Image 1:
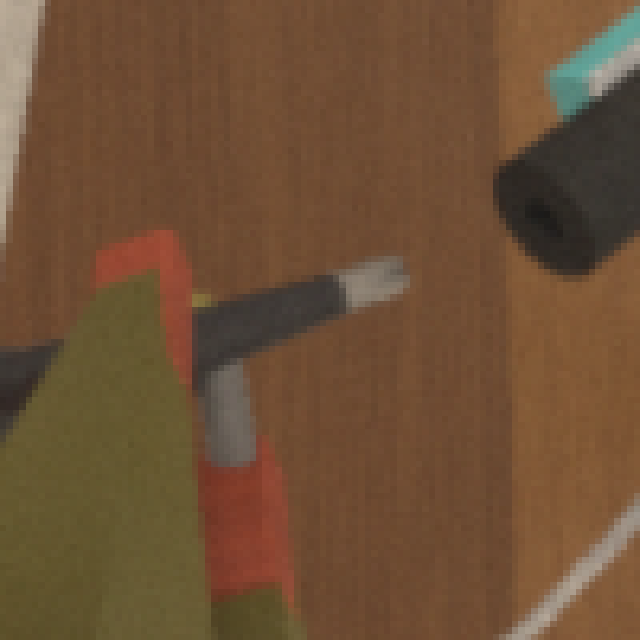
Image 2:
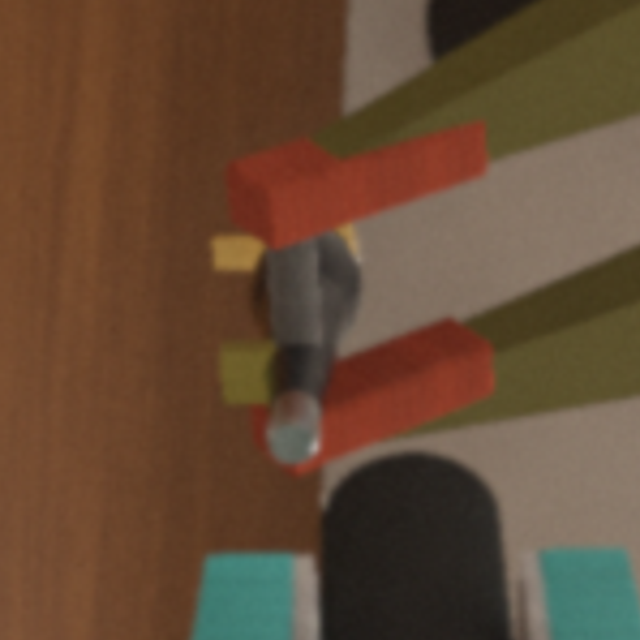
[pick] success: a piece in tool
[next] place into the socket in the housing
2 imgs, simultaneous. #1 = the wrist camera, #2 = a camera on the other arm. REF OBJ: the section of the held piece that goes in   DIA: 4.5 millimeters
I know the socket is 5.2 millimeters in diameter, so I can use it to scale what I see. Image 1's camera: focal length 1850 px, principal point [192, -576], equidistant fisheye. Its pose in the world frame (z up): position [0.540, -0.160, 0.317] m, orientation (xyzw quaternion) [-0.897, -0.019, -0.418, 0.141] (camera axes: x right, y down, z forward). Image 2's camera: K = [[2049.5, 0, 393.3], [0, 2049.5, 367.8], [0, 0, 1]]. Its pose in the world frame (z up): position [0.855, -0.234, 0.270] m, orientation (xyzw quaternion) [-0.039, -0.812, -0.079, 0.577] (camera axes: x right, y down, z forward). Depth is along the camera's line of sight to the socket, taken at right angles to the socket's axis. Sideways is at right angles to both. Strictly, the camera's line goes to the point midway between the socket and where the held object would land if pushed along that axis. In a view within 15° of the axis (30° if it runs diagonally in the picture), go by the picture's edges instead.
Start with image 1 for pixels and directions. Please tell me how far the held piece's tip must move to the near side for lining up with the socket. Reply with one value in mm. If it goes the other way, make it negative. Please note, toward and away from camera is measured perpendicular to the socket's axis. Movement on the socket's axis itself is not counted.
8.7
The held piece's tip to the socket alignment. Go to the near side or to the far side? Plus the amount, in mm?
near side, 8.7 mm
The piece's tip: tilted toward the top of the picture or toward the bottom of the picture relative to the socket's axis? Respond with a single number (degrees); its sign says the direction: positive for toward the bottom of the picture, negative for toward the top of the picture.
13
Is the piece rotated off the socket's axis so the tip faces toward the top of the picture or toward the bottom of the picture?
down
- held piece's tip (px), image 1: [397, 271]
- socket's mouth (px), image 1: [543, 220]
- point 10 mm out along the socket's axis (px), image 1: [472, 273]
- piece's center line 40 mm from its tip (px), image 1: [44, 391]
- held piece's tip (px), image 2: [292, 444]
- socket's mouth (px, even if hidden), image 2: [410, 526]
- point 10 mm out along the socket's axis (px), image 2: [407, 457]
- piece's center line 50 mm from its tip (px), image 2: [305, 292]
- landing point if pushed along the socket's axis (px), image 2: [288, 527]
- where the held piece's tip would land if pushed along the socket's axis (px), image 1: [483, 211]
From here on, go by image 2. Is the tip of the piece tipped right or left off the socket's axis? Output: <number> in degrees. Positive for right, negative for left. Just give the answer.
0
